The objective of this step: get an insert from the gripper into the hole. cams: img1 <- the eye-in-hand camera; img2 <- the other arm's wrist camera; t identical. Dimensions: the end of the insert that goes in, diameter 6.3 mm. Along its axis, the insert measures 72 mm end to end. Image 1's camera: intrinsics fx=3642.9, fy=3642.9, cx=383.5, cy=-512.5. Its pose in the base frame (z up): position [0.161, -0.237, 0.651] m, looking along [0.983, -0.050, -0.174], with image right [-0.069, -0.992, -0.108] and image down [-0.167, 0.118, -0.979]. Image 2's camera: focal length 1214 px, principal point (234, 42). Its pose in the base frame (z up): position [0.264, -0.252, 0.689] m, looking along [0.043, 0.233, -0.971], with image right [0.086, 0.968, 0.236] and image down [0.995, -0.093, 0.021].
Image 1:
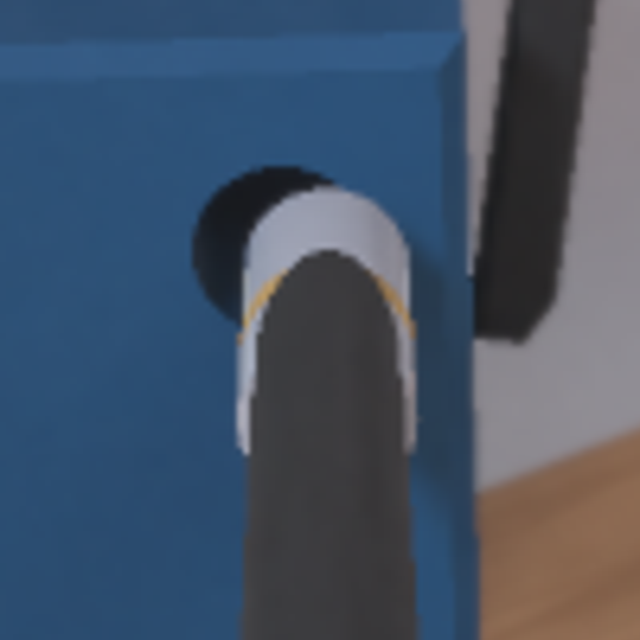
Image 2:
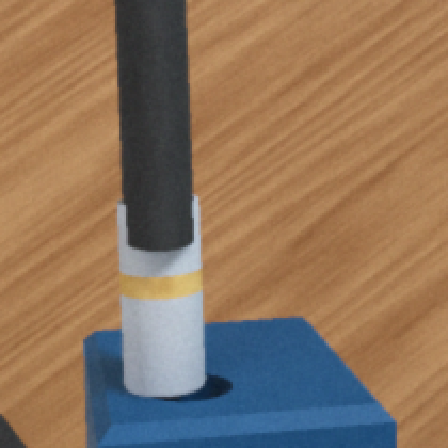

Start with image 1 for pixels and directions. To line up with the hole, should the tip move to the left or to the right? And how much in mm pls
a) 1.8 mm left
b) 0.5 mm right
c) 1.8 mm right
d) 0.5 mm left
a

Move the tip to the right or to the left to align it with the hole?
Left

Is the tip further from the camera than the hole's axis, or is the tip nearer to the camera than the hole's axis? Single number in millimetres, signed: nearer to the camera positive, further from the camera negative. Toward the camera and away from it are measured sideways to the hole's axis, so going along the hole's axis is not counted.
-0.4

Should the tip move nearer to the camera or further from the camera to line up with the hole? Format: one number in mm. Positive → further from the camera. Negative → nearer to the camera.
-0.4

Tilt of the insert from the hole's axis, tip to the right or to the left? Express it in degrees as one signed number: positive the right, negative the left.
-1

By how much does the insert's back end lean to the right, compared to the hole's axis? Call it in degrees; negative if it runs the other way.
1
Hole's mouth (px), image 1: (281, 251)
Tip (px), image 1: (326, 263)
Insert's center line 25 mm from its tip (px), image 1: (328, 565)
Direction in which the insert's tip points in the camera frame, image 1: [-0.02, -0.18, 0.98]
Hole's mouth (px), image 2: (188, 387)
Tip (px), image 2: (165, 384)
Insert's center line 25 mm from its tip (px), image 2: (152, 60)
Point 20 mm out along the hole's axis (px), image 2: (180, 127)
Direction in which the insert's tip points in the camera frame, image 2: [0.04, 1.00, 0.03]
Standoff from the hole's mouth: 0.2 mm
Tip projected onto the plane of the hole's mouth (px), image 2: (165, 387)
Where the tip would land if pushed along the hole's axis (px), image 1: (326, 261)
